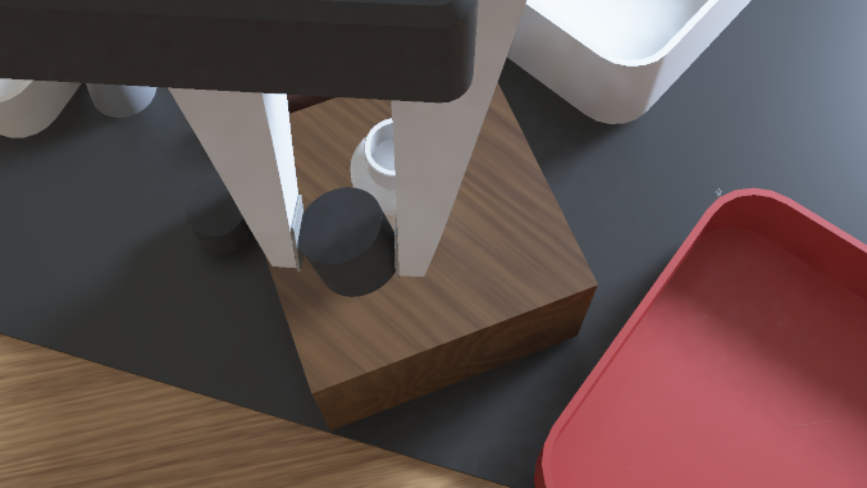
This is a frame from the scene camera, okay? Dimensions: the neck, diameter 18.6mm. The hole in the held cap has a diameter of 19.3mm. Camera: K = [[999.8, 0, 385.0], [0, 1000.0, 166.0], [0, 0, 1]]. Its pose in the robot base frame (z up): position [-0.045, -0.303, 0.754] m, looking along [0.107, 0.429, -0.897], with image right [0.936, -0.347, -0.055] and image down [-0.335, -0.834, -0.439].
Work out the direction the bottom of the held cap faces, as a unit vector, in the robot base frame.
[0.17, -0.25, -0.95]
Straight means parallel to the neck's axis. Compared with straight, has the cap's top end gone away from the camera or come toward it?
Away
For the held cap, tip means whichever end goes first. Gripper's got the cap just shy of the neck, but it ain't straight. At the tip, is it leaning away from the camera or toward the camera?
Toward
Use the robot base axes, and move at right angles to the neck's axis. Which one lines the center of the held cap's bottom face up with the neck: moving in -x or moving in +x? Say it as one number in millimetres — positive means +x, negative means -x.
21.3
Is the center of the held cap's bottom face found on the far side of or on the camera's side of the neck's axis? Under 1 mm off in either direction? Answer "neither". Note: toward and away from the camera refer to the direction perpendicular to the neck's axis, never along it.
Camera's side
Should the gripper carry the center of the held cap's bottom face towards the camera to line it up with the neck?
No
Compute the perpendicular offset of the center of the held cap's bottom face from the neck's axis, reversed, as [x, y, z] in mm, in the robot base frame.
[21.3, 31.3, 0.0]
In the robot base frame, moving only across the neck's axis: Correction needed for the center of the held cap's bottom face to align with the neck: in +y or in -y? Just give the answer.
+y
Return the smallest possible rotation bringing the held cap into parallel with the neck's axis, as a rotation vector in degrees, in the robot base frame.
[15, 10, 0]
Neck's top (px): (396, 146)
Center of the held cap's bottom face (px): (360, 259)
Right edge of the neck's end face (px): (429, 141)
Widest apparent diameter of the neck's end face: 66 px
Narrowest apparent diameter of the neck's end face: 59 px
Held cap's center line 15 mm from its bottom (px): (340, 228)
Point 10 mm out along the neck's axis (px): (395, 129)
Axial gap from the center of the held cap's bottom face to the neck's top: 9.2 mm
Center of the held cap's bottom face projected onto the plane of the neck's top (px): (363, 271)
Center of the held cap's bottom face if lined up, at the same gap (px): (395, 131)
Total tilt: 18°
